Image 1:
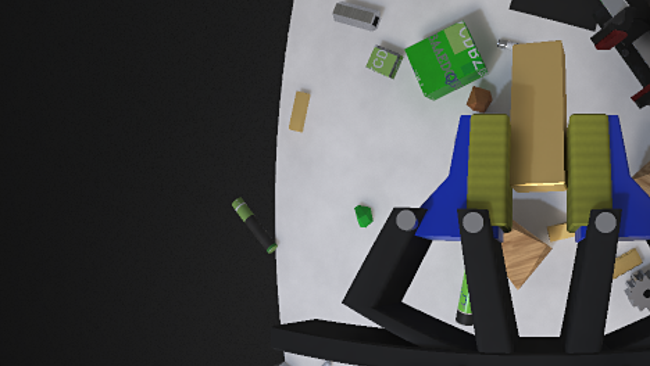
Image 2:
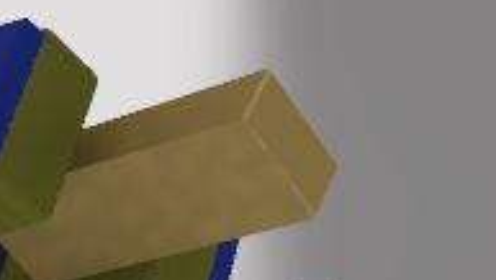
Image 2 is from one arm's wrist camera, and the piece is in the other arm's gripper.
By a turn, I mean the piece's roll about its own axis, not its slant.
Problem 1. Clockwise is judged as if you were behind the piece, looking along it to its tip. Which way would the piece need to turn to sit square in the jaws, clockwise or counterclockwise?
Clockwise
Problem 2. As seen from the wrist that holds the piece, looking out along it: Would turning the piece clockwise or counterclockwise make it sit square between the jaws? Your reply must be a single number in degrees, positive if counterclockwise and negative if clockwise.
-10
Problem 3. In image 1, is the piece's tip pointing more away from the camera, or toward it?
Away
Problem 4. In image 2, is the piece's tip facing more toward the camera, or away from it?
Toward
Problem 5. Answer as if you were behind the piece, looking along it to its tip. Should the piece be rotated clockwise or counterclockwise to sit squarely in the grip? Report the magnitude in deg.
10° clockwise
